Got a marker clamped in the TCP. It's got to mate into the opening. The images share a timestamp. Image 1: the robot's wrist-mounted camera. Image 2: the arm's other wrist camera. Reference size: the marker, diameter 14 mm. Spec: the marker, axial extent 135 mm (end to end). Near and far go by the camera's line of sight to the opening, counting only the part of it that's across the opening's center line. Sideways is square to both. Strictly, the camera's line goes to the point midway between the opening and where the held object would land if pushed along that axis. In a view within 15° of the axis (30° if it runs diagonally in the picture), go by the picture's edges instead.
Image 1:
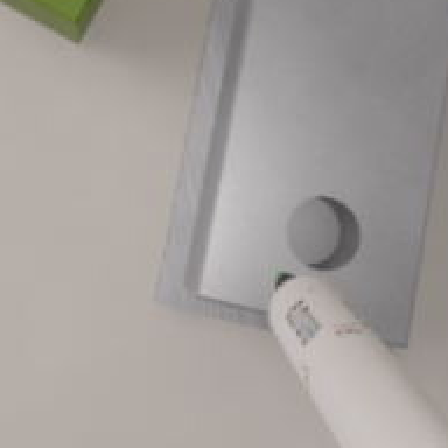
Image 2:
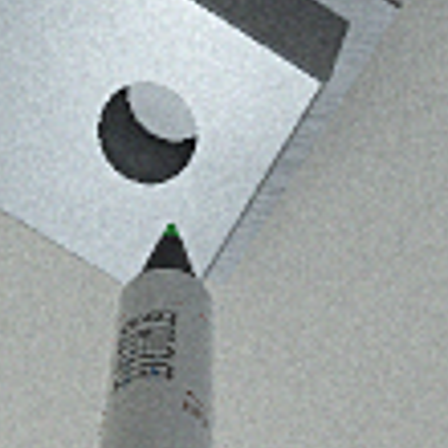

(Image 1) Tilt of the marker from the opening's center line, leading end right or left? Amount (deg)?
1° left
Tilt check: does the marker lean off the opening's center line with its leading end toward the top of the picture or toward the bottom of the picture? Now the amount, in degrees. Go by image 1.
9° up
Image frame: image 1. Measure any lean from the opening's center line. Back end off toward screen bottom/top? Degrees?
Toward screen bottom, 9°
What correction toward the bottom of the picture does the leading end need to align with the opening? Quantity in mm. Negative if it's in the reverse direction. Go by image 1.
-8.2
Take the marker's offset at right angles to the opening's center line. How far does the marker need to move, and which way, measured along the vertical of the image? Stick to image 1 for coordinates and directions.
8.2 mm toward the top
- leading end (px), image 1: (279, 274)
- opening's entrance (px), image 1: (323, 233)
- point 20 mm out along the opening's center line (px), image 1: (342, 237)
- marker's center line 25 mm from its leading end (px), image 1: (302, 306)
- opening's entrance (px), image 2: (147, 134)
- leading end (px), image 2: (171, 227)
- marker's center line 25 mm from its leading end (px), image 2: (166, 298)
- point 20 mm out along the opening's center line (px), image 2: (119, 178)
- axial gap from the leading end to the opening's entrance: 5.4 mm
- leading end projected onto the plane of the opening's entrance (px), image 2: (178, 214)
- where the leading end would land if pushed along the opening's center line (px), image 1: (275, 272)
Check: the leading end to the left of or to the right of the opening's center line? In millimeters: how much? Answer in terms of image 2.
10.3 mm right
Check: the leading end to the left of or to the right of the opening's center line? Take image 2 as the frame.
right
